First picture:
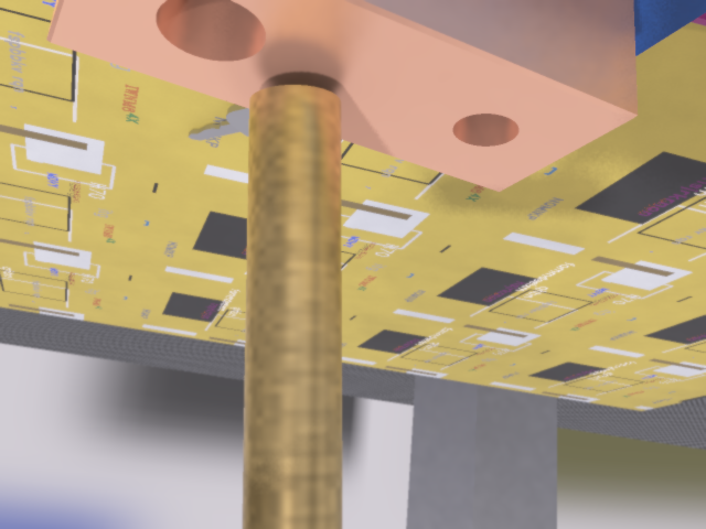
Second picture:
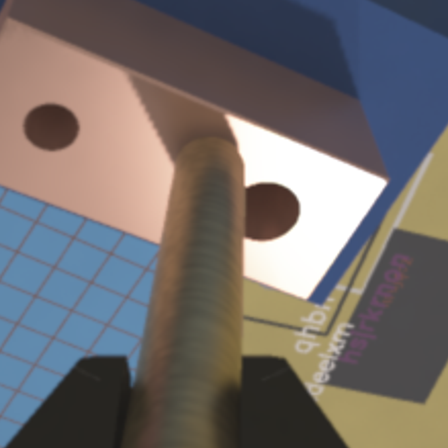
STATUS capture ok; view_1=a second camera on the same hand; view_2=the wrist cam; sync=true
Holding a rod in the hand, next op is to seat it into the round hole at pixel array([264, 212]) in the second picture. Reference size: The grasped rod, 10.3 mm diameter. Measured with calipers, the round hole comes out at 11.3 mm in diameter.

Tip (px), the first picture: (295, 102)
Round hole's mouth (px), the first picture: (211, 29)
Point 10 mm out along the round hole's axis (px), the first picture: (196, 114)
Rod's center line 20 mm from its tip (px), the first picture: (294, 278)
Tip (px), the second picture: (210, 170)
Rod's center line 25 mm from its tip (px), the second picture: (201, 257)
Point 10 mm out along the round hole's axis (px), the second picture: (272, 255)
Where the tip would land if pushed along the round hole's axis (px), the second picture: (209, 161)
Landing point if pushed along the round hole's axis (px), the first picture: (297, 85)
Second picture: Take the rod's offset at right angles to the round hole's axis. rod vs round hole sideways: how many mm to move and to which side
7 mm, right
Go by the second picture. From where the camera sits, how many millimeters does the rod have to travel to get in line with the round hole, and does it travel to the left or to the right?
7 mm, to the right
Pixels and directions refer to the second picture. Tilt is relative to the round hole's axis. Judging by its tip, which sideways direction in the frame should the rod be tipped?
Left
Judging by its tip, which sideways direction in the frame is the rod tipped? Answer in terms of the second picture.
Right
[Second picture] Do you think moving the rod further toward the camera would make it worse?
Yes
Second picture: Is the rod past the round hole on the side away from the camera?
No
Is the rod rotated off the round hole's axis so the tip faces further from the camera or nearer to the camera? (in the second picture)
Further
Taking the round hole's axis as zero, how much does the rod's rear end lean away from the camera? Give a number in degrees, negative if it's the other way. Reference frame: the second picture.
-11
